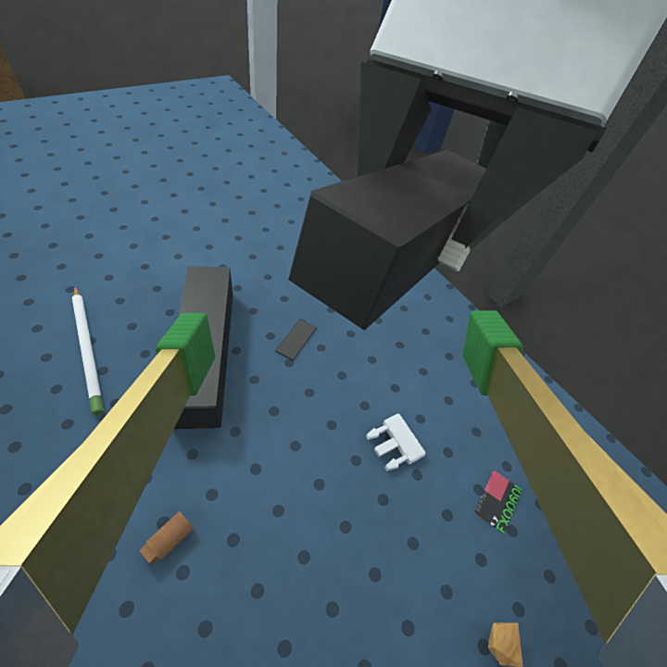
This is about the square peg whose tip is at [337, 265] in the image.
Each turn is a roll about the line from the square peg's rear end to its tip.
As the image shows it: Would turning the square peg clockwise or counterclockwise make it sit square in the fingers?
Counterclockwise
